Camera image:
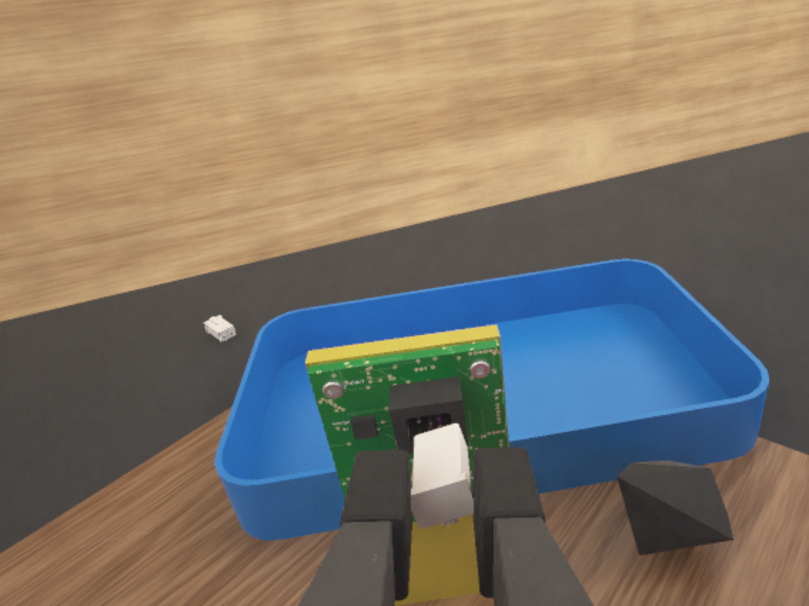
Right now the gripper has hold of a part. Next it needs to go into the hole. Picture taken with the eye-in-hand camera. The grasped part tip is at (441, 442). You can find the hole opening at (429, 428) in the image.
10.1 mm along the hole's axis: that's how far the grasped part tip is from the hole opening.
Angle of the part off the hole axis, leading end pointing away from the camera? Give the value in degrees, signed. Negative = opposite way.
+11
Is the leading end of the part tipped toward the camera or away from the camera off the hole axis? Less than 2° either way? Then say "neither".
Away
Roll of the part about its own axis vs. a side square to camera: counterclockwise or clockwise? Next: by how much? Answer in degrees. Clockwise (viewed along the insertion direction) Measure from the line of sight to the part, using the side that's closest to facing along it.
Counterclockwise, 18°
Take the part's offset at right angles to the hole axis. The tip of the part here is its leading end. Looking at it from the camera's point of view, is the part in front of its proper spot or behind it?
front
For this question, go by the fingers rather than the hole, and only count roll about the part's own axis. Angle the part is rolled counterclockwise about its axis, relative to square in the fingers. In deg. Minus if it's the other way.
+18
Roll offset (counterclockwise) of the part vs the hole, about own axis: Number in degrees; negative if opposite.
+11
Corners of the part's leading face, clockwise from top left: (413, 435), (457, 421), (468, 449), (424, 462)
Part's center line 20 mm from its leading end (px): (442, 501)
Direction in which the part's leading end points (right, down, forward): [-0.02, -0.30, 0.95]
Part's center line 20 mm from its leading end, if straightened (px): (447, 516)
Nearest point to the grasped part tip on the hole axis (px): (431, 458)
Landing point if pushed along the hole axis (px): (438, 412)
